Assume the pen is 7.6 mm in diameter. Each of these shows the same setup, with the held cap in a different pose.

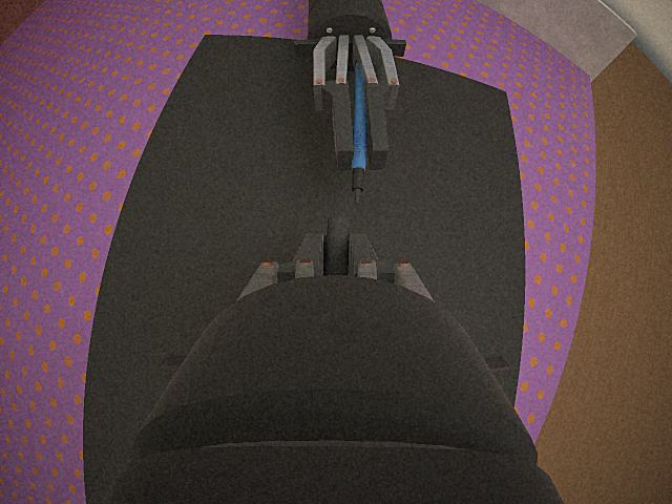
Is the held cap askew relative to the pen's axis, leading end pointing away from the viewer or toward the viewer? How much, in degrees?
toward, 4°

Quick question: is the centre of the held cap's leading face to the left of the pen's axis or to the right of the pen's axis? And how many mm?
left, 10.1 mm

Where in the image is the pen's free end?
(357, 203)

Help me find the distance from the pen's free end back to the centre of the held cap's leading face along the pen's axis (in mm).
10.3 mm

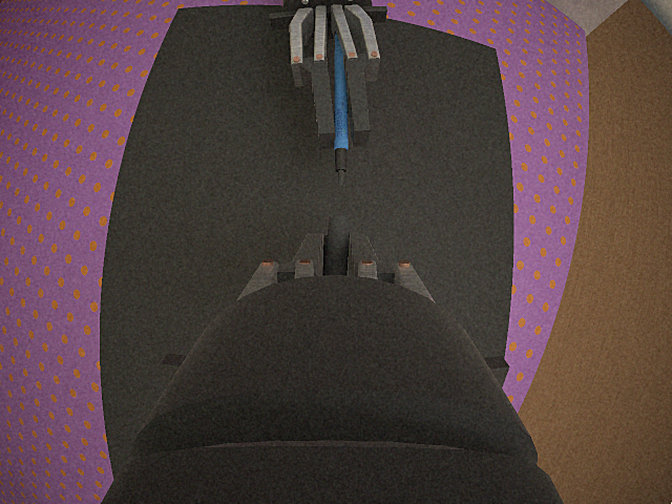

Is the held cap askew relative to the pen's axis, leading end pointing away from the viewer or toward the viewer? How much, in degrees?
away, 9°

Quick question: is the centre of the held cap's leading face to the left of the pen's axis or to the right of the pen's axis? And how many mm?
left, 0.5 mm

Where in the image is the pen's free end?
(340, 185)

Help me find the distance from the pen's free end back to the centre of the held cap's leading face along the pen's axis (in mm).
21.1 mm

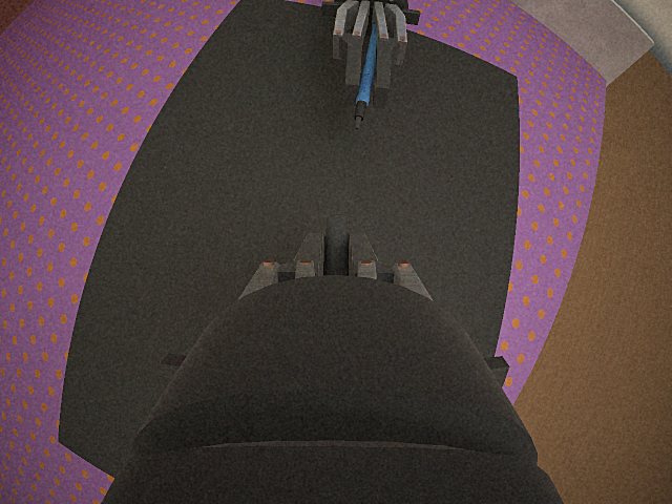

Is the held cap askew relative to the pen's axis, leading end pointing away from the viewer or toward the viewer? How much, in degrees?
away, 5°

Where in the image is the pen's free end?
(356, 128)

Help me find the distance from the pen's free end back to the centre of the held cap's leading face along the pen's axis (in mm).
68.2 mm
